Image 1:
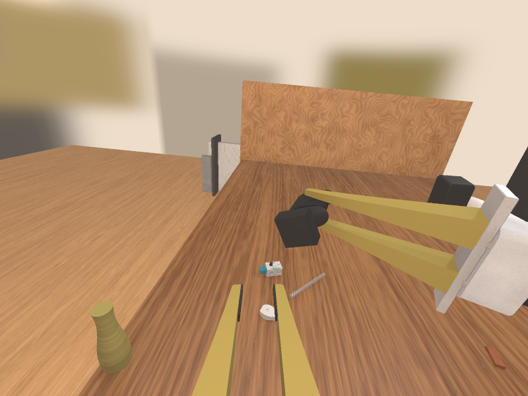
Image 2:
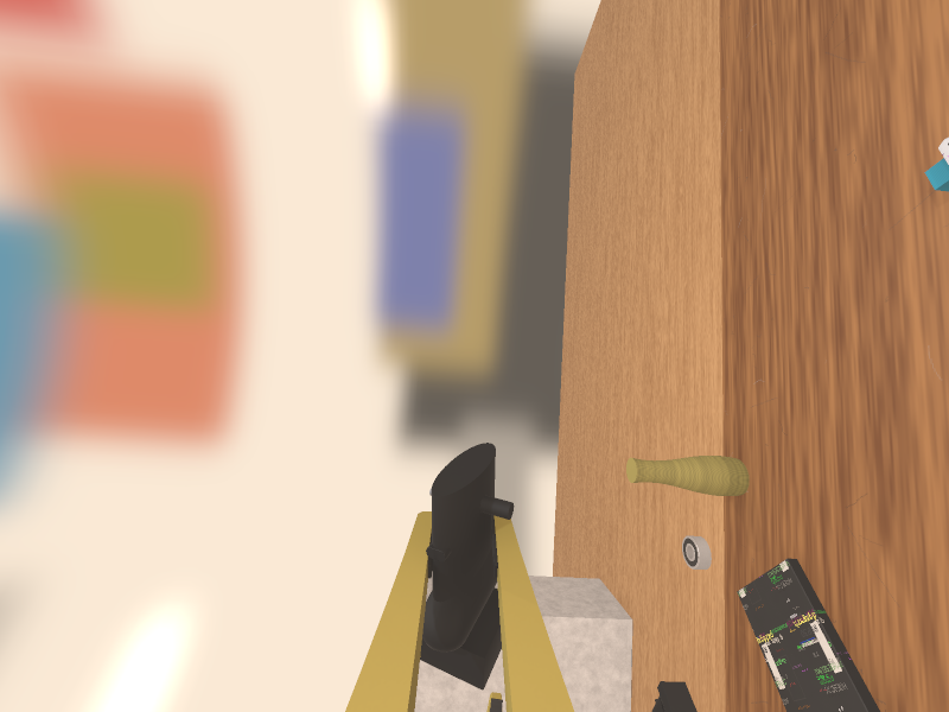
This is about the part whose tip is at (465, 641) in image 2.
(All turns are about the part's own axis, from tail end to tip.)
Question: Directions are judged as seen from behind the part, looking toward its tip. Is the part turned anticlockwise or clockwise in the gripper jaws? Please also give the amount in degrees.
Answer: clockwise, 27°
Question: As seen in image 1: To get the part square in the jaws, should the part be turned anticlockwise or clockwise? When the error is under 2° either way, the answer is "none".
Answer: clockwise
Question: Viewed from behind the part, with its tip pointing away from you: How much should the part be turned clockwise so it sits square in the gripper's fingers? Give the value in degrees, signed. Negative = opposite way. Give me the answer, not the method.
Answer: -27
